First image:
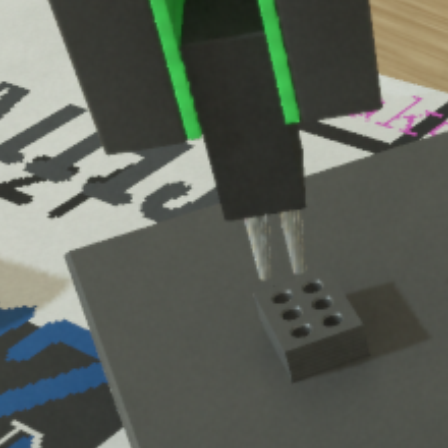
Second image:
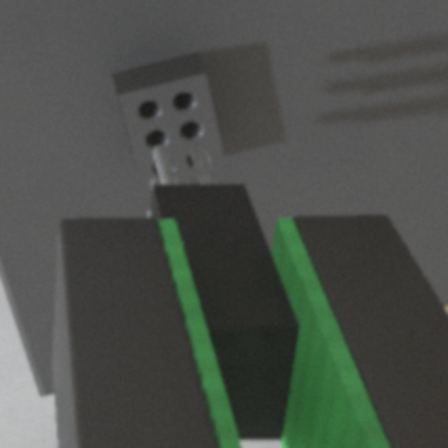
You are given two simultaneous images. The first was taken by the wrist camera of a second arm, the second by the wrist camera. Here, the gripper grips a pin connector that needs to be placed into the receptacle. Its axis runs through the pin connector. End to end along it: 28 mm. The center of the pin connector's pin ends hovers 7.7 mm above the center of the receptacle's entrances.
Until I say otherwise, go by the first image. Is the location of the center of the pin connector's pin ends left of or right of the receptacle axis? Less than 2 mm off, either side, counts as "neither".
neither
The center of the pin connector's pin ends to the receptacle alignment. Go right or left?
Right
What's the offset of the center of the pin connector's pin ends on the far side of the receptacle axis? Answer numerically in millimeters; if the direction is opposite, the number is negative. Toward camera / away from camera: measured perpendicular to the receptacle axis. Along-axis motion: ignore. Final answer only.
-0.3
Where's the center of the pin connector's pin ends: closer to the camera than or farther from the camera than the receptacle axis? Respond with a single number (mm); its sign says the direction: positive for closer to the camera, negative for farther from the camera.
0.3
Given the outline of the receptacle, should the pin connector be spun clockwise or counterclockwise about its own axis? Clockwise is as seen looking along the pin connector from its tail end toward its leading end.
Counterclockwise
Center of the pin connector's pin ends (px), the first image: (282,254)
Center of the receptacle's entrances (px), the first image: (307,308)
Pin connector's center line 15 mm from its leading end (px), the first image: (252,131)
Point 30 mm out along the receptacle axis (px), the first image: (248,61)
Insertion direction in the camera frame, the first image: [0.10, 0.81, 0.57]
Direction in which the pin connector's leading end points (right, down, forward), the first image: [0.10, 0.81, 0.57]
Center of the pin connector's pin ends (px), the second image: (175,182)
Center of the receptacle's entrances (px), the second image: (174,135)
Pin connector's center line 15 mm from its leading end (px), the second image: (206,281)
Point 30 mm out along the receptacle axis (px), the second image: (238,334)
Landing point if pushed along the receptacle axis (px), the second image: (162,139)
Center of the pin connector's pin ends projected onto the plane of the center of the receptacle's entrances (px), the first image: (296,312)
